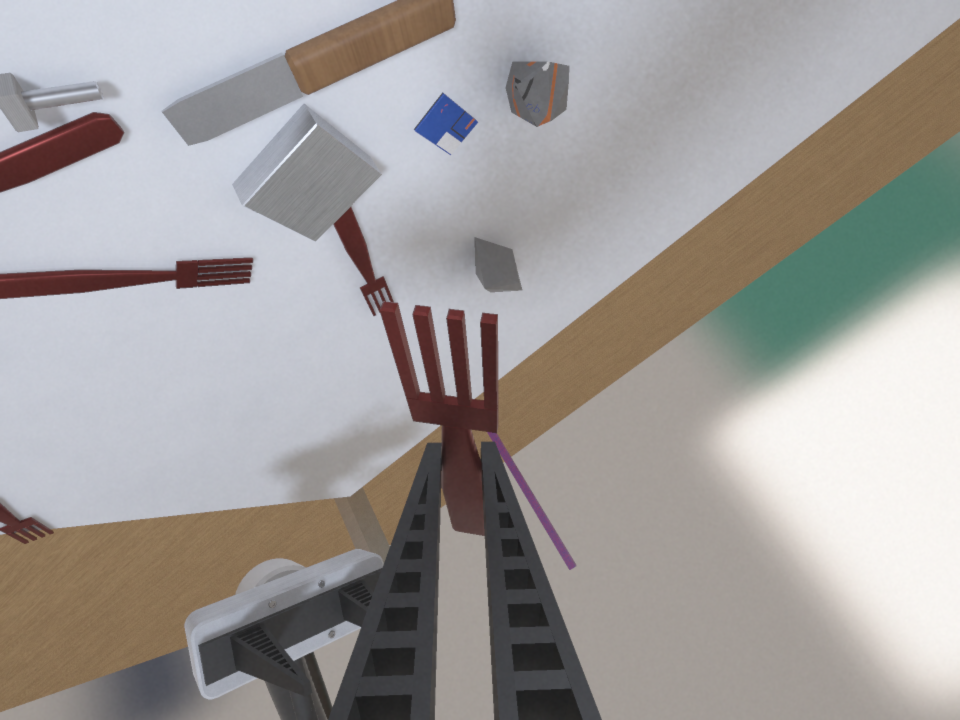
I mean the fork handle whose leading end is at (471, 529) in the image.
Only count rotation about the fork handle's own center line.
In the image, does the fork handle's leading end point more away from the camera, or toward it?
away
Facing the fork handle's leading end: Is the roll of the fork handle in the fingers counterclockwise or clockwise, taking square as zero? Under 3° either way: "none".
counterclockwise
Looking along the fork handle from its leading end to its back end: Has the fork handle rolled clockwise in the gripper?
no
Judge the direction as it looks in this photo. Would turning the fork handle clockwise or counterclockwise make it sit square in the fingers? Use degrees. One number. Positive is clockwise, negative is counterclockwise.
-12
